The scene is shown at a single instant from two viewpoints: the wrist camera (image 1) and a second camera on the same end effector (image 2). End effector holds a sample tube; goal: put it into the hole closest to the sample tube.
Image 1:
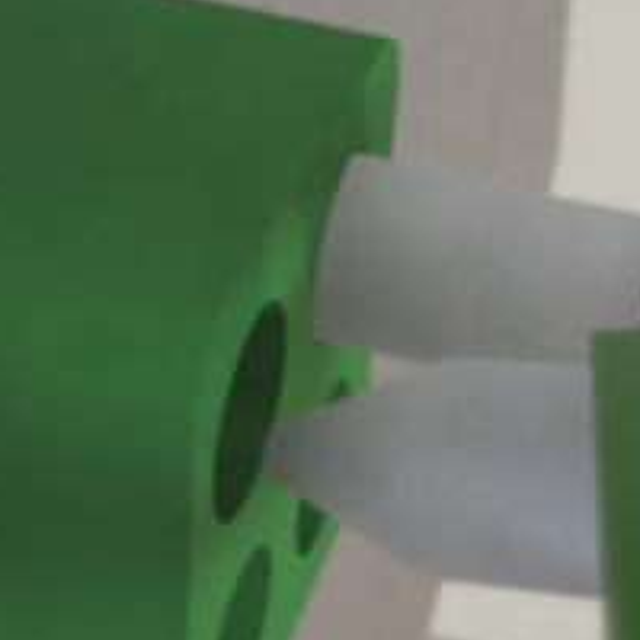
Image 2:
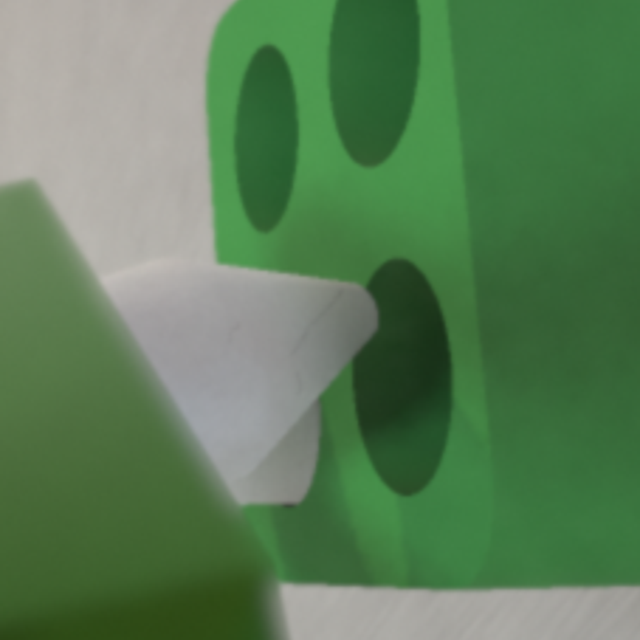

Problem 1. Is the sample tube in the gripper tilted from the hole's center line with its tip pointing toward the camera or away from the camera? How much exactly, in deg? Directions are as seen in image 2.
Away, 15 degrees

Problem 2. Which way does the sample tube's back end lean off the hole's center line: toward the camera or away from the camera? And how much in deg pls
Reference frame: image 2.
Toward, 15 degrees

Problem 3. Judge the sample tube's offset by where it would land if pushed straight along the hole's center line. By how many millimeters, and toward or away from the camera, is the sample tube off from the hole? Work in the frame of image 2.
3.9 mm away from the camera.

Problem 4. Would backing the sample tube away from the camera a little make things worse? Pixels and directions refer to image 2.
Yes

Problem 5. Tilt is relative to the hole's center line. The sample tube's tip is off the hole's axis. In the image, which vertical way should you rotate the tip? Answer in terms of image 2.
Down

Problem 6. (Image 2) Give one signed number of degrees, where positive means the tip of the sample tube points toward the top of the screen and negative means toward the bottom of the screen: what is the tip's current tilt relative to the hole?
17

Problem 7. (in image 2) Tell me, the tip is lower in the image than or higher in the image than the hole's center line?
Higher

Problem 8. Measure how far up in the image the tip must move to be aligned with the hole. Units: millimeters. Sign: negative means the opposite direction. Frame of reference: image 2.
-6.2
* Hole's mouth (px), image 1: (251, 411)
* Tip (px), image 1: (278, 452)
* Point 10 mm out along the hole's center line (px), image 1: (352, 434)
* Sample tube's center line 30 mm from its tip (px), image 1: (553, 478)
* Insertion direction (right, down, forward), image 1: [-0.97, -0.22, 0.08]
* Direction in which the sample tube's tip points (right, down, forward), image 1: [-0.91, -0.05, 0.41]
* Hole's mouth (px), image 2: (398, 375)
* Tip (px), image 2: (359, 309)
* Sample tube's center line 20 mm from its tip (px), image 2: (186, 371)
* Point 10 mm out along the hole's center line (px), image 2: (295, 376)
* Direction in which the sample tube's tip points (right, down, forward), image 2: [0.89, -0.26, 0.37]
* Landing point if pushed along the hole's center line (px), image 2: (379, 309)
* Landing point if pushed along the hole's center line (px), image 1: (258, 447)

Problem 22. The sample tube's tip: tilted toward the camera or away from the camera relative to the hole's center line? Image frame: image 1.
Away

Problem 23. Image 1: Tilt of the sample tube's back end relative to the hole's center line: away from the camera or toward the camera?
Toward
